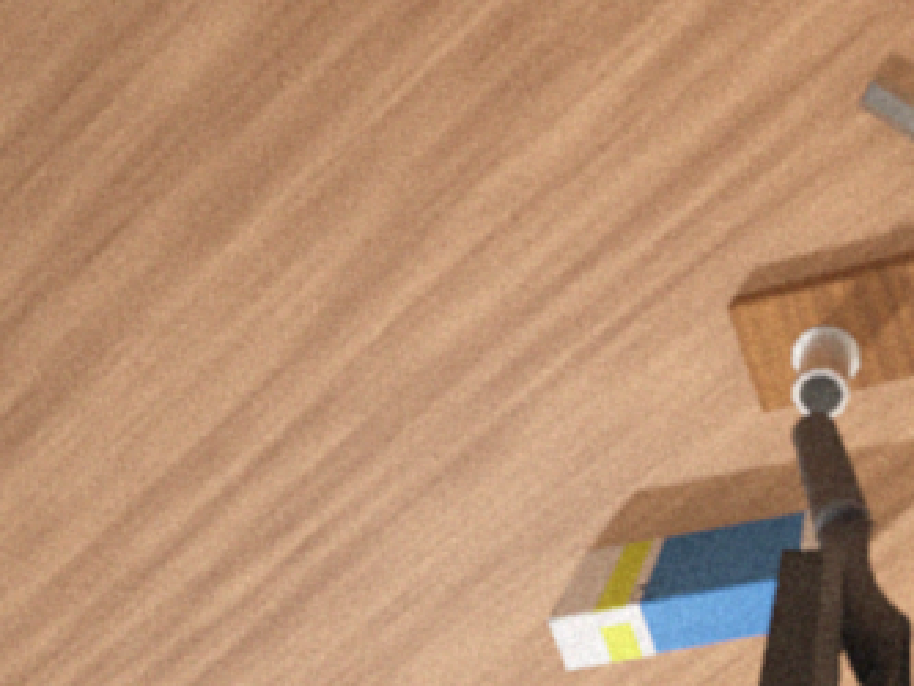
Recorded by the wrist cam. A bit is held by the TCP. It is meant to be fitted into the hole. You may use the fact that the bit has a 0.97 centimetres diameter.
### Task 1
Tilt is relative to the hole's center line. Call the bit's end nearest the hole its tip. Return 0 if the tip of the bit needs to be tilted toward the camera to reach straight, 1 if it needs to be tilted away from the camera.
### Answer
0

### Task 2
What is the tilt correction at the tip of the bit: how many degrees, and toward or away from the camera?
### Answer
5° toward the camera

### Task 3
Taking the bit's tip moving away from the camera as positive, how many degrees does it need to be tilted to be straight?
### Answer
-5°

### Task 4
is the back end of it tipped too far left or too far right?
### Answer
right
